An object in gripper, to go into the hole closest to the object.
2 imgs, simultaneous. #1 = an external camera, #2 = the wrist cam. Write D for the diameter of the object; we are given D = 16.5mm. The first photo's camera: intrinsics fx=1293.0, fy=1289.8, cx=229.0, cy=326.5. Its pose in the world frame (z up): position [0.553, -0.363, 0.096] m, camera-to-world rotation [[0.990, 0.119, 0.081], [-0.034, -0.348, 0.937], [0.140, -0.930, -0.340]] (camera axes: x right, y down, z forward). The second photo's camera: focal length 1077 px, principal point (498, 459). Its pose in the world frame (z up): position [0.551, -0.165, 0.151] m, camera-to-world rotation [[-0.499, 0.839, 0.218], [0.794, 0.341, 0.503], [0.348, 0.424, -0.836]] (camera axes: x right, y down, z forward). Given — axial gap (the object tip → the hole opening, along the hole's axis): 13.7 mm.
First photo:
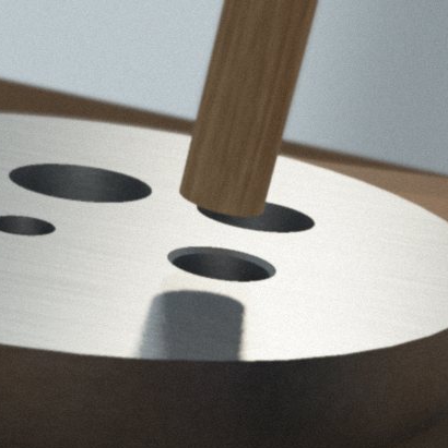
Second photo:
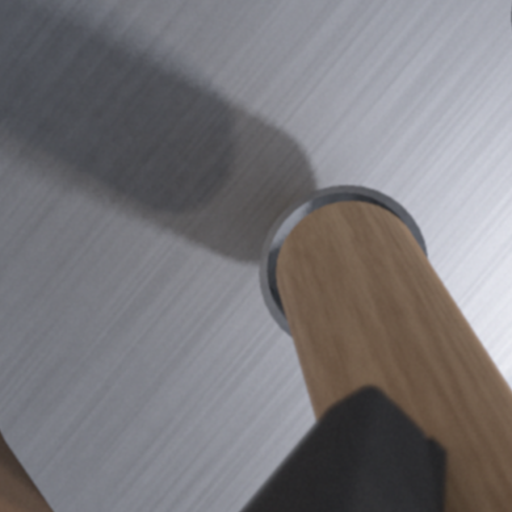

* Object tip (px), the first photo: (221, 200)
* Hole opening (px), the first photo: (221, 263)
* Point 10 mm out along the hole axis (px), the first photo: (229, 214)
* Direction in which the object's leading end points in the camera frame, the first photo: [-0.24, 0.90, 0.36]
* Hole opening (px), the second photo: (346, 271)
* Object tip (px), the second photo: (350, 272)
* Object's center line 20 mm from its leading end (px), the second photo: (382, 343)
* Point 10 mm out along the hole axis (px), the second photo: (365, 295)
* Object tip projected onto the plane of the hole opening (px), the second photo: (324, 242)
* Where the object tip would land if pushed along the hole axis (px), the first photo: (211, 268)
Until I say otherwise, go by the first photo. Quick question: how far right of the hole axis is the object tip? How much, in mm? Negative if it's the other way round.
-2
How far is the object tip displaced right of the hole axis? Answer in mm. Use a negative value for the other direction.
-2
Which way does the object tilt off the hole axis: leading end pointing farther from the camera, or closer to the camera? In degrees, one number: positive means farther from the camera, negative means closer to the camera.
2
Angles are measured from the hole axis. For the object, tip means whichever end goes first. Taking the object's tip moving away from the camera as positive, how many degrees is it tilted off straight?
2°
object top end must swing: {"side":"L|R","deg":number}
{"side":"L","deg":6}
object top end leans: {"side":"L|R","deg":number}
{"side":"R","deg":6}
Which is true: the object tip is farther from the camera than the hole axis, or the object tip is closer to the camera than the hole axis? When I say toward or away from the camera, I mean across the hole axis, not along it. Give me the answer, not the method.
Closer
